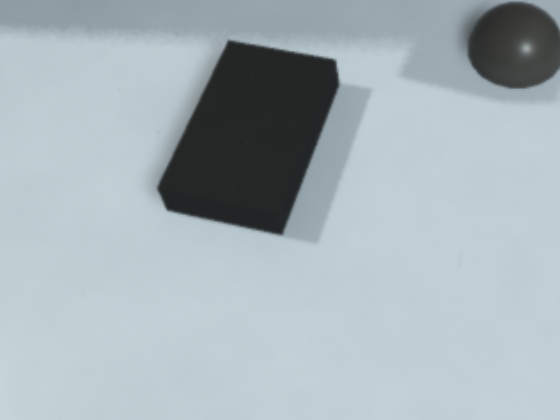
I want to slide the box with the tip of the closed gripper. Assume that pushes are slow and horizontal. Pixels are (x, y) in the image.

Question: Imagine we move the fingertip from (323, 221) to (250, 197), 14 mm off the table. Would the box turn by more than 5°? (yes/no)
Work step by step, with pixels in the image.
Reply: In the image, it goes mostly left.
The center of mass is at (253, 132).
The push's line passes below the center of mass.
Pushing left, below the center of mass, turns it clockwise.
Answer: yes
